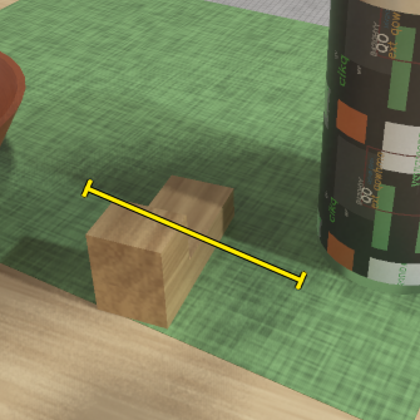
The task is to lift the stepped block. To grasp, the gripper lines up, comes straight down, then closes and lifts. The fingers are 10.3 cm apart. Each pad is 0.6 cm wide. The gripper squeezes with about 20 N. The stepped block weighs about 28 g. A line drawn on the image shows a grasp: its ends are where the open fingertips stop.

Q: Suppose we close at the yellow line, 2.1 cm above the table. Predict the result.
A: The fingers miss it, and close on air.
